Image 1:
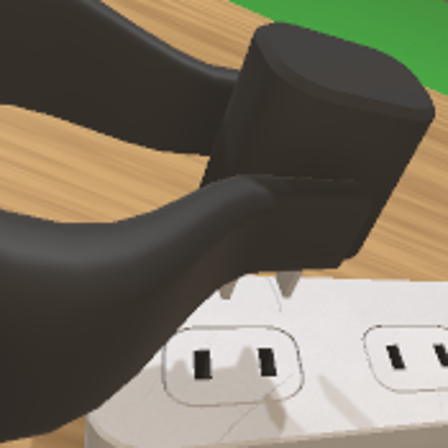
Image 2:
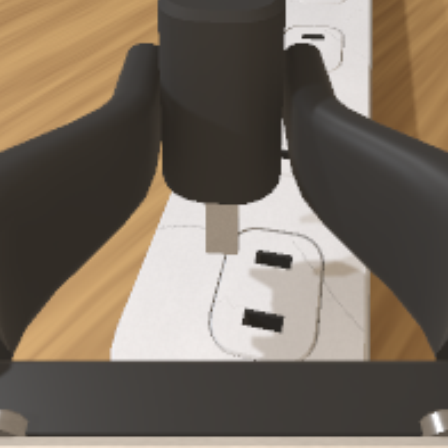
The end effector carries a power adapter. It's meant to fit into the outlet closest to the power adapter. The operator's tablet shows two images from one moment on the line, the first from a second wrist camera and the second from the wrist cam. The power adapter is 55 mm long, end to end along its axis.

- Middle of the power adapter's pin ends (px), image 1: (252, 288)
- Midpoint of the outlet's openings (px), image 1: (235, 363)
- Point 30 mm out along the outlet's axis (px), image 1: (260, 254)
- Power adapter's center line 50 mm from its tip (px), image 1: (343, 91)
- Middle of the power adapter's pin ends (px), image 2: (224, 225)
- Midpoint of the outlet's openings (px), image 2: (268, 288)
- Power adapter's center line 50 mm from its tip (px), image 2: (224, 2)
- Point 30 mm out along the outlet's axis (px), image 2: (256, 178)
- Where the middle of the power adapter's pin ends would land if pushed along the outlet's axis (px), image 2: (231, 271)
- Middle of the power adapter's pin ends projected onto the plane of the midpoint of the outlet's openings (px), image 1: (242, 333)

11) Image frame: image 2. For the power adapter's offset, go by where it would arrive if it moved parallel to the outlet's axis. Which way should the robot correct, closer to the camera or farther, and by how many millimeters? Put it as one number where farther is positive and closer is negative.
-4.7 mm

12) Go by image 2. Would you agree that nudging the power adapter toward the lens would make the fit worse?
No

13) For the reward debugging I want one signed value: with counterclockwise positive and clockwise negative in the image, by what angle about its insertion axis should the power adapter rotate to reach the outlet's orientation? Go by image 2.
-10.1°

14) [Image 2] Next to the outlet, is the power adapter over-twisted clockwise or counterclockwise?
counterclockwise

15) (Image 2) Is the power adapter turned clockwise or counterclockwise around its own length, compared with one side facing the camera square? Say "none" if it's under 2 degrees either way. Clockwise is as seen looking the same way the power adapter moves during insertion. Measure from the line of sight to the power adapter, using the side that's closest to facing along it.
Clockwise

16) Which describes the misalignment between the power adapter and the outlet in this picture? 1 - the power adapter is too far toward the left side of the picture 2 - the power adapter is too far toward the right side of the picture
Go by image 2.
1

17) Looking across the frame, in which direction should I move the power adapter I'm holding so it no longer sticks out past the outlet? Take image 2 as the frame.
To the right.

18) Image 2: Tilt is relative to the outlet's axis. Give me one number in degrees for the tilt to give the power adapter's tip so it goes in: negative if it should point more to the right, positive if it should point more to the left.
-6.2°

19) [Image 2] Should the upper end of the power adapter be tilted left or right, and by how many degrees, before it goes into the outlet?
Left, 6.2 degrees

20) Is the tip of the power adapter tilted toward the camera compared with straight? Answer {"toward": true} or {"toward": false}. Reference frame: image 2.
{"toward": true}

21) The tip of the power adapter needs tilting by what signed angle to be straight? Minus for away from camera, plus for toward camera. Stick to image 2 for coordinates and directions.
-5.7°

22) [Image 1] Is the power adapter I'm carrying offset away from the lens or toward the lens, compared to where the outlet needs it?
It's offset away from the lens.

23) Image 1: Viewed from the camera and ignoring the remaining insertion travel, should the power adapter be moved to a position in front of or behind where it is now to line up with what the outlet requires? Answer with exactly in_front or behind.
in_front
